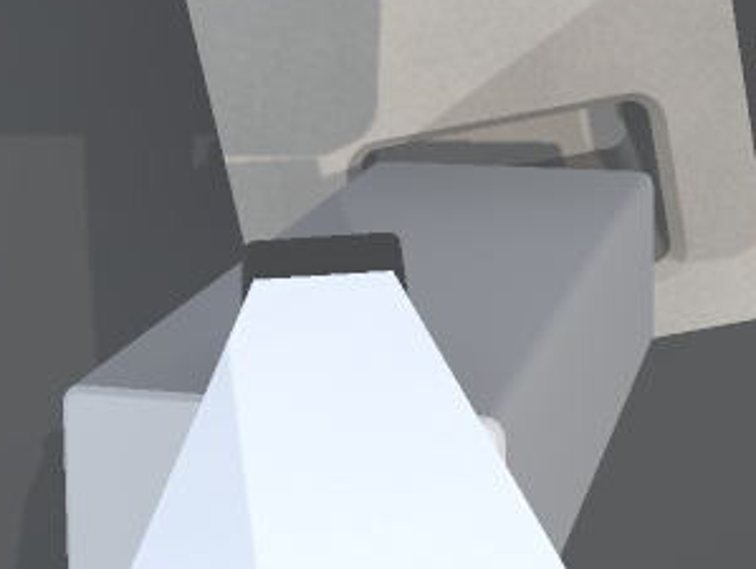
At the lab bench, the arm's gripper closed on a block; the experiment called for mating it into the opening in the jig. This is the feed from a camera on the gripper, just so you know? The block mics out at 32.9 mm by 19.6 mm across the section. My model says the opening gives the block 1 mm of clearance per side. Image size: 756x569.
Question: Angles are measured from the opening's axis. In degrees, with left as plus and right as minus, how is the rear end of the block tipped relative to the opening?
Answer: +14°

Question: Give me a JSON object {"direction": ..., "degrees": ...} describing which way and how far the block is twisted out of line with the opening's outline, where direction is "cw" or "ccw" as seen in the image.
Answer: {"direction": "cw", "degrees": 9}

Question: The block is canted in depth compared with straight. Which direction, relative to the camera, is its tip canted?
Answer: Away from the camera

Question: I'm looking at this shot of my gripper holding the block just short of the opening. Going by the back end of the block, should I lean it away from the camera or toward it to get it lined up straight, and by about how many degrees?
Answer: Away from the camera, 15°

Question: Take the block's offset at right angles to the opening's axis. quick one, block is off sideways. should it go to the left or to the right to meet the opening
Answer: to the right

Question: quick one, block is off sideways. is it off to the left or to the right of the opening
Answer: to the left
